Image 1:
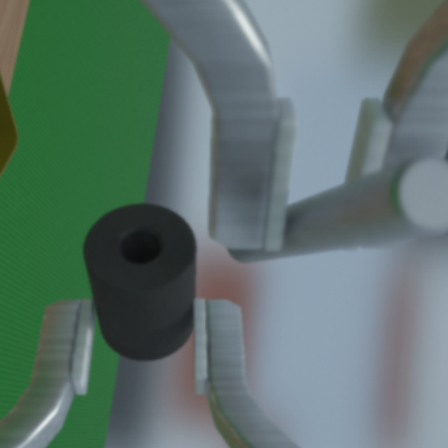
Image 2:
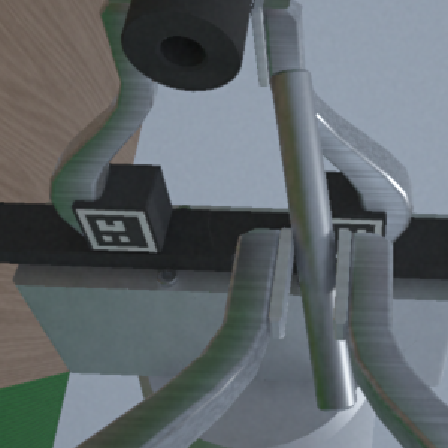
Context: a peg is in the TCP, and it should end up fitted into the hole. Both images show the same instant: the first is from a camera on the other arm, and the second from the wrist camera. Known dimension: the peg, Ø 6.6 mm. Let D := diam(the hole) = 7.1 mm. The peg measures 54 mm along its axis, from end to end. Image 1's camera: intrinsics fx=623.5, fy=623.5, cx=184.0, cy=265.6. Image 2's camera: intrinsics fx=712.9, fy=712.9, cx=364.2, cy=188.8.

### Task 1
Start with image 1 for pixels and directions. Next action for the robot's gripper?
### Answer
Tilt the peg's back end 10.8° left and 32.6° away from the camera, pivoting on its tip. Move the peg 17.4 mm left and 0.8 mm away from the camera. Then slide it straight in.

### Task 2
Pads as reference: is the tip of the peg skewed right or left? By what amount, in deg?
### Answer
Left, 10.2°

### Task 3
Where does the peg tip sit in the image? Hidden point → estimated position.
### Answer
[244, 243]

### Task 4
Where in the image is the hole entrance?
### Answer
[139, 245]

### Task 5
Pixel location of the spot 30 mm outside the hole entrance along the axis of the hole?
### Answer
[126, 105]

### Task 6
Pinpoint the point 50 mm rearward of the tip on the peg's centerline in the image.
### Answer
[403, 201]

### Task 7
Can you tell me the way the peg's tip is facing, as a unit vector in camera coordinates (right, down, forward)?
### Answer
[-0.18, 0.04, 0.98]

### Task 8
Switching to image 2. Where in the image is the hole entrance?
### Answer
[182, 54]

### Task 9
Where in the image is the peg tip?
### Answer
[289, 72]

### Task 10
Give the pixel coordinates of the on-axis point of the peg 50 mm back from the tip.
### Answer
[333, 380]

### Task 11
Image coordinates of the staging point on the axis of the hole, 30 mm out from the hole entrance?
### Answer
[145, 216]

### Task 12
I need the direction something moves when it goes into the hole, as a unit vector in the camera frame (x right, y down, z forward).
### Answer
[0.03, -0.85, 0.53]

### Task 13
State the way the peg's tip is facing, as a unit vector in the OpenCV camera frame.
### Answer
[-0.14, -0.99, -0.01]

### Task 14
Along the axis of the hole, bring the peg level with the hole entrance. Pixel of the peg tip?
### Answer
[291, 62]

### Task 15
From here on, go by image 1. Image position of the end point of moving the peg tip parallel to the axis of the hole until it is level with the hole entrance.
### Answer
[243, 250]
